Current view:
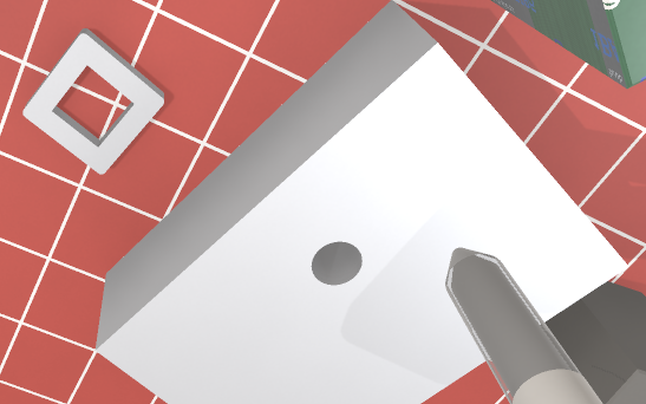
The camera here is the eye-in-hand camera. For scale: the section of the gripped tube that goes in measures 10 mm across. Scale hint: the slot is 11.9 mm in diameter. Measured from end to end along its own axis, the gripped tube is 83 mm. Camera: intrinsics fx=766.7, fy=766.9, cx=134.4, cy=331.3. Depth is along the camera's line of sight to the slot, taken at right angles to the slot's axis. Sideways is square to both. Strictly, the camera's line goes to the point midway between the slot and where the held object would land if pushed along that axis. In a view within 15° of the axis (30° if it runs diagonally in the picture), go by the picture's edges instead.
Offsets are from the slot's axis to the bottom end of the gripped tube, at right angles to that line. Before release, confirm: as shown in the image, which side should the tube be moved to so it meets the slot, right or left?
Left
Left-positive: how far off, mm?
-23 mm
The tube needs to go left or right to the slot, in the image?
Left
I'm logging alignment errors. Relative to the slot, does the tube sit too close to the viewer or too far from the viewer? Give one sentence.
It sits too close to the viewer.
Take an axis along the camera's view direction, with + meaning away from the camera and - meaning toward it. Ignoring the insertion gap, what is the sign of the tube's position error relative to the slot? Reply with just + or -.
-
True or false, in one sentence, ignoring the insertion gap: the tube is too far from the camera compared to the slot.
False, it is not too far from the camera.
